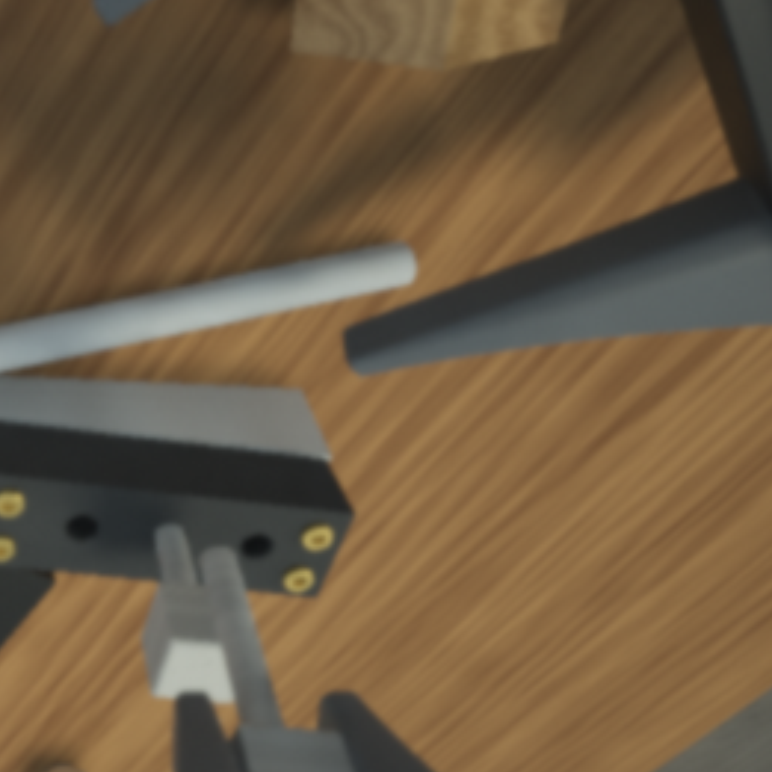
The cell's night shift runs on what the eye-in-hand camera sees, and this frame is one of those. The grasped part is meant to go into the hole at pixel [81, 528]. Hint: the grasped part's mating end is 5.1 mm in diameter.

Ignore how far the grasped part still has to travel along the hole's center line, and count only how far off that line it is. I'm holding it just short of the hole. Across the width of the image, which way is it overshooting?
To the right.

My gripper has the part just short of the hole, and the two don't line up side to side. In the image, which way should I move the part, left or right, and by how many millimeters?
Left, 20 mm

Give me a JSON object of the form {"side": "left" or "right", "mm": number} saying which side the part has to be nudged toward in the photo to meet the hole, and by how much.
{"side": "left", "mm": 20}

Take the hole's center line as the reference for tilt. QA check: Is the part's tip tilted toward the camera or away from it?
The tip is tilted 6° toward the camera.

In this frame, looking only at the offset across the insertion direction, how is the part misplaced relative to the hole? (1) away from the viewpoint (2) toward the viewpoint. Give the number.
2

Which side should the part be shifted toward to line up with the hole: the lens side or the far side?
the far side

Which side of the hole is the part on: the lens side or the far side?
the lens side
